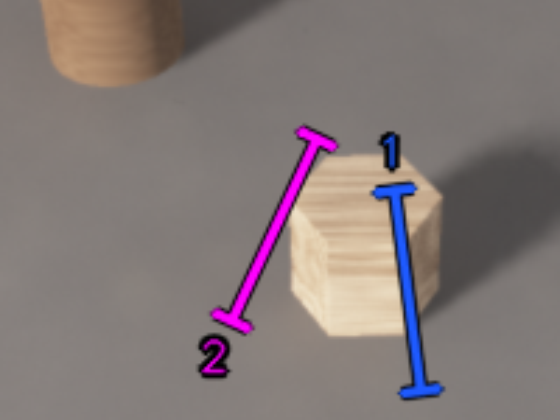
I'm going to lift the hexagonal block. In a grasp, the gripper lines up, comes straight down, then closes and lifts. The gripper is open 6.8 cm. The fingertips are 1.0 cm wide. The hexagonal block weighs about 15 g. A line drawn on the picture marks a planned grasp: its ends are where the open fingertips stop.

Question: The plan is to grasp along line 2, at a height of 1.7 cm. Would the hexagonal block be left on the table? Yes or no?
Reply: Yes
